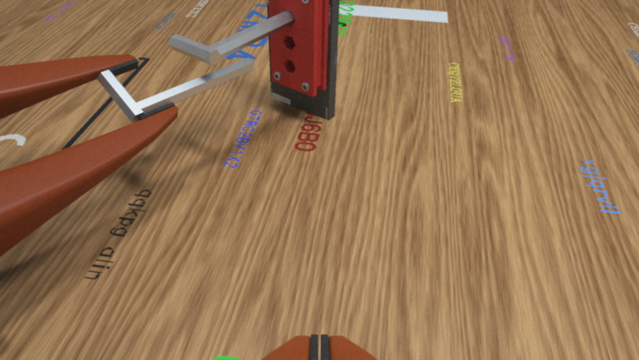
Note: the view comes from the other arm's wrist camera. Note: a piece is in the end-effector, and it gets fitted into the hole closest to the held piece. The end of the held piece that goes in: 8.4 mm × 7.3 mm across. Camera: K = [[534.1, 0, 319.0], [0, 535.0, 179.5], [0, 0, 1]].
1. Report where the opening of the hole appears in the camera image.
(288, 43)

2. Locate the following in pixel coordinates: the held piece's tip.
(250, 64)

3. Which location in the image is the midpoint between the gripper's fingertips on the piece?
(155, 84)

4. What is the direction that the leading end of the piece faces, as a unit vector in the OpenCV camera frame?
[0.69, -0.44, 0.57]

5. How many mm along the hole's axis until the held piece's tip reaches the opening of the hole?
33 mm

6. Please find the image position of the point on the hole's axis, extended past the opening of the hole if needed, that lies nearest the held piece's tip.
(250, 63)

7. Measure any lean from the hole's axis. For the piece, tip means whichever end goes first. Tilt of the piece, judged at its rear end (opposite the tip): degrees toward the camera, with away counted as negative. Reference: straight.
-6.0°

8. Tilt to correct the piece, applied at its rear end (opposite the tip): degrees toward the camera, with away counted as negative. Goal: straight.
6.0°

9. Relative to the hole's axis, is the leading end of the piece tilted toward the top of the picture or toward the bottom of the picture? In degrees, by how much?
4.1° down
